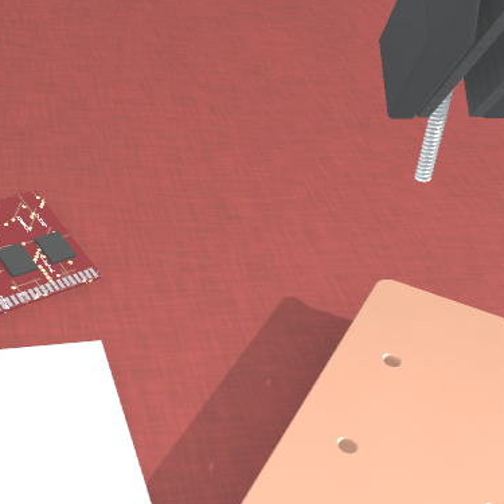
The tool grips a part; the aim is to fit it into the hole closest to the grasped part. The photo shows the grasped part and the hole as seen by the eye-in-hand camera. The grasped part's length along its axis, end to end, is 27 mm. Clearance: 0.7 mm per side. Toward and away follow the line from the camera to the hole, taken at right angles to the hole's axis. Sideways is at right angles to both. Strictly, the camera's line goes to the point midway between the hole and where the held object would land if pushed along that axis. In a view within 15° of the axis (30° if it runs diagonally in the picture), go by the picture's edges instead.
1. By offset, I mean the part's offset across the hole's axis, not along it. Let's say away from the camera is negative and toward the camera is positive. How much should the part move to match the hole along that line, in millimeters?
+2.8 mm
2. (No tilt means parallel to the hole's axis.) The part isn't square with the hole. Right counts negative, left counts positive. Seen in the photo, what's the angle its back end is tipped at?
3°
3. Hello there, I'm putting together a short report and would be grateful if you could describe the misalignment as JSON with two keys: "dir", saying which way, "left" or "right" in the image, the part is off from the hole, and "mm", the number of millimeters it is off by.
{"dir": "left", "mm": 1.1}
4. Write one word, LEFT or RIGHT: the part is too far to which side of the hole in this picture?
LEFT
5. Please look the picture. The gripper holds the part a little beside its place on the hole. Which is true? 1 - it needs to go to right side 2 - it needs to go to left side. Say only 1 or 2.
1
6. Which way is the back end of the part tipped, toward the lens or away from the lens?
Away from the lens
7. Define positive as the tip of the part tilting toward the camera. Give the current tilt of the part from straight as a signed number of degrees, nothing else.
3
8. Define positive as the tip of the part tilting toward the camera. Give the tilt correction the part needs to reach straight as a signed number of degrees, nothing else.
-3
